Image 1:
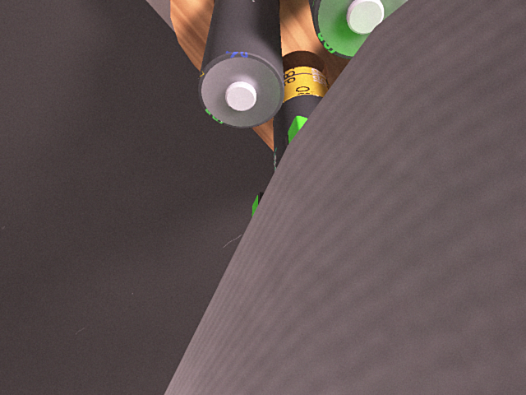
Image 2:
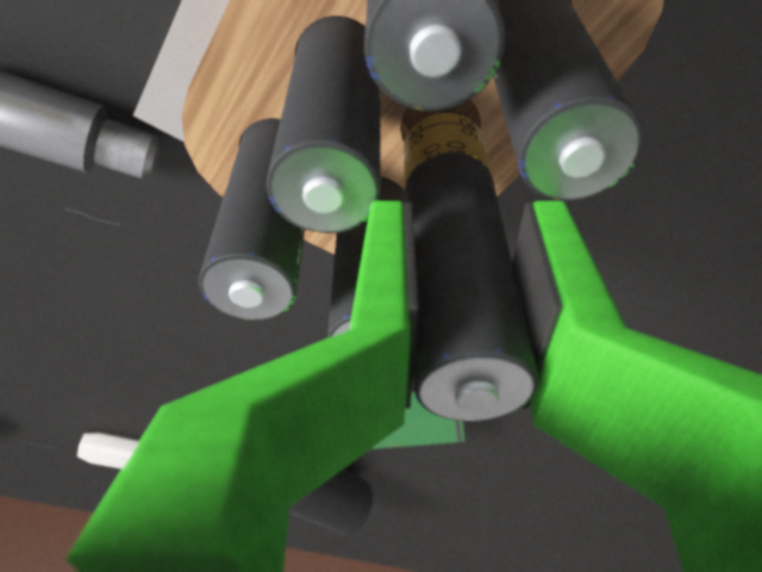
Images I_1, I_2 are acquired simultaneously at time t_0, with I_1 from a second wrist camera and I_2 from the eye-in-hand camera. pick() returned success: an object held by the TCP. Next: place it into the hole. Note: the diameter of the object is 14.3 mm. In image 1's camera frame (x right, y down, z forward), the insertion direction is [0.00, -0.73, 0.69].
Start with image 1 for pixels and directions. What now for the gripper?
It's lined up and straight, so slide it straight in.
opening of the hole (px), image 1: [299, 77]
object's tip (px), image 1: [301, 92]
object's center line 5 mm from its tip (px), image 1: [302, 104]
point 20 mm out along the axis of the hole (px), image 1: [305, 124]
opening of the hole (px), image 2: [440, 127]
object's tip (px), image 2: [443, 148]
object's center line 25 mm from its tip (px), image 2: [456, 245]
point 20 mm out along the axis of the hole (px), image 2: [449, 194]
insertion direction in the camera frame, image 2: [0.00, -0.73, 0.69]
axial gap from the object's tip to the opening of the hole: 7.0 mm
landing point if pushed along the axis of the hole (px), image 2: [440, 127]
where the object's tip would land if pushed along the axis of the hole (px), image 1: [299, 78]
